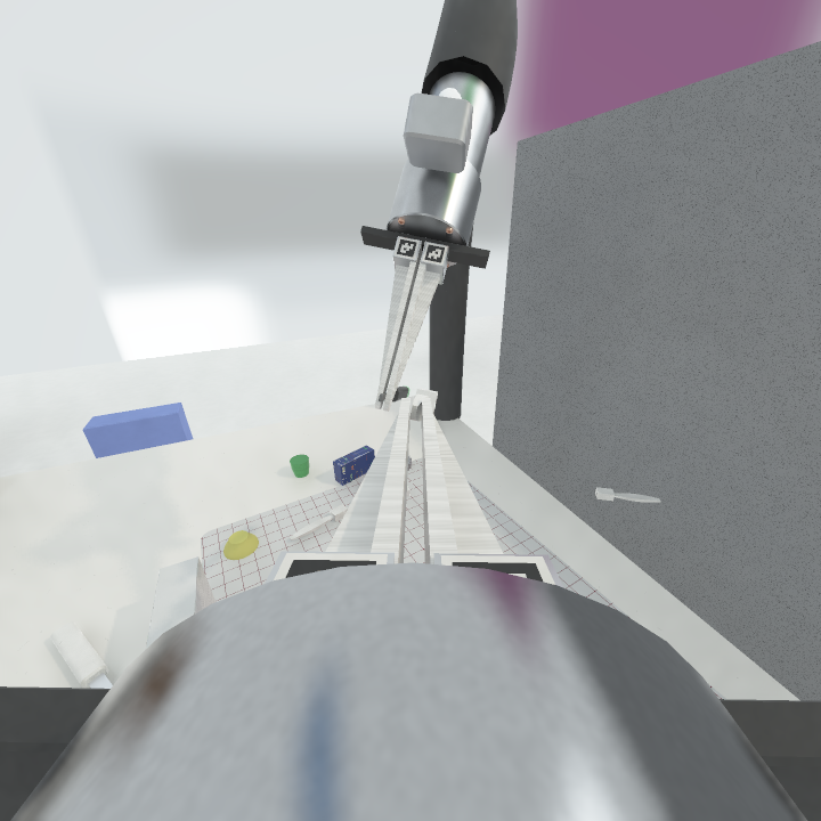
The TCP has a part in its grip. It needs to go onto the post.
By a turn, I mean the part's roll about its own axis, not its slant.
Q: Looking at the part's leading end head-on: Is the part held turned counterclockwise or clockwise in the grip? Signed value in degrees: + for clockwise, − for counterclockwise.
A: -11
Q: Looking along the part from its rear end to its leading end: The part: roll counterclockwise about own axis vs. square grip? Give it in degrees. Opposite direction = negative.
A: -11
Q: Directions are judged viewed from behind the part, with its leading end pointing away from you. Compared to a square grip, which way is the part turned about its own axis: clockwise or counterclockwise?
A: Clockwise
